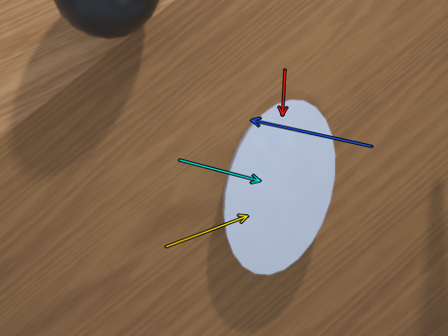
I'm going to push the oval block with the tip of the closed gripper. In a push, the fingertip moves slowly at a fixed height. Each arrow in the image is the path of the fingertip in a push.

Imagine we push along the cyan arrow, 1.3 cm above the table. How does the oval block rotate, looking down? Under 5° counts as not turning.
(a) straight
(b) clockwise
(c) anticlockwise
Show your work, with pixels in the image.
The push goes from (179, 160) to (259, 180).
In the image, it goes mostly right.
The center of mass is at (277, 184).
The push's line passes through the center of mass.
Pushing right, through the center of mass, slides it with almost no turn.
Answer: a
